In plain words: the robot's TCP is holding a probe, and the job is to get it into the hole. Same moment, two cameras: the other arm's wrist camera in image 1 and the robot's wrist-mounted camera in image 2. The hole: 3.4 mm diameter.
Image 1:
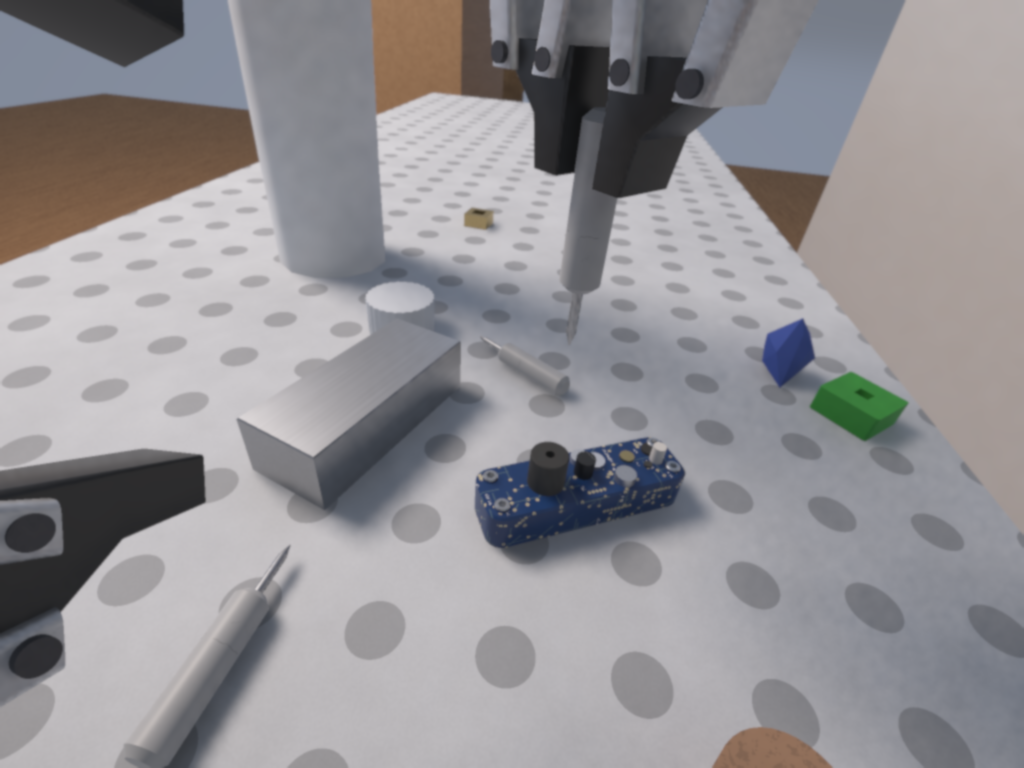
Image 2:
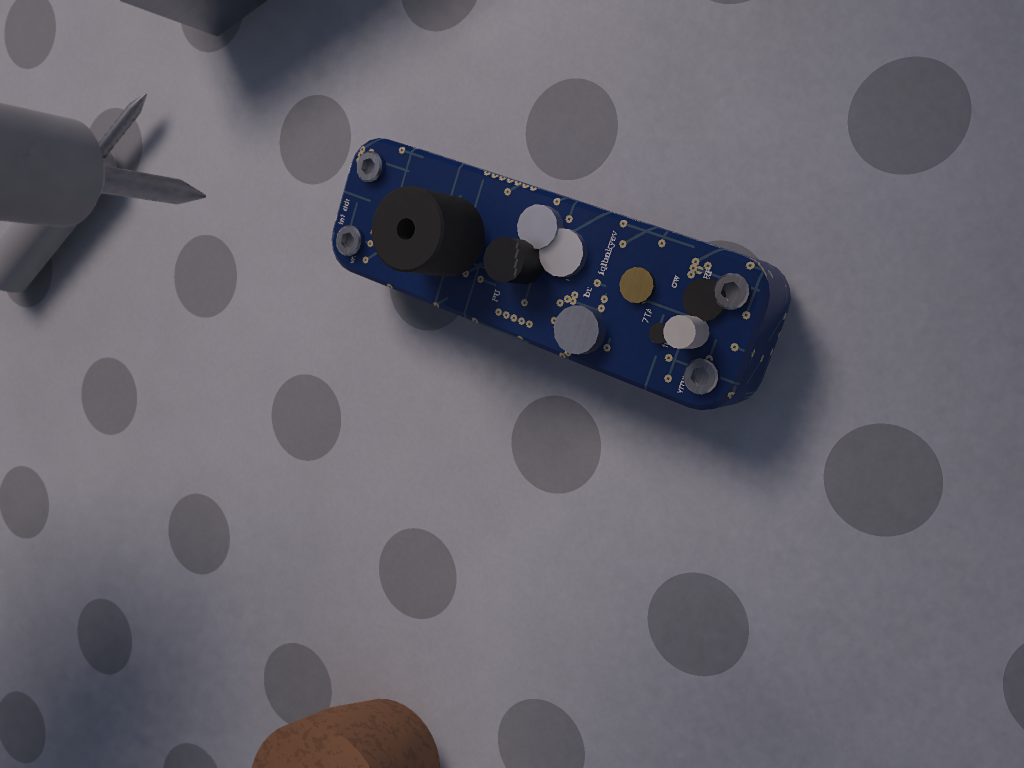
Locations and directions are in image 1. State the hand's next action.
It's lined up and straight, so slide it straight in.
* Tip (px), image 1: (568, 345)
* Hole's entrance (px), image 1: (550, 454)
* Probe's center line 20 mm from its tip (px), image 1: (579, 282)
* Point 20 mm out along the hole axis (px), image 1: (557, 409)
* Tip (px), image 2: (204, 196)
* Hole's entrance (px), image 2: (405, 229)
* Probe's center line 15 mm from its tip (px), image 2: (105, 179)
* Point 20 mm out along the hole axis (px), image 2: (329, 216)
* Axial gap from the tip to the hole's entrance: 44.8 mm
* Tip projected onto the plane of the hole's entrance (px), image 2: (405, 229)
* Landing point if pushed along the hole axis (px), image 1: (550, 454)
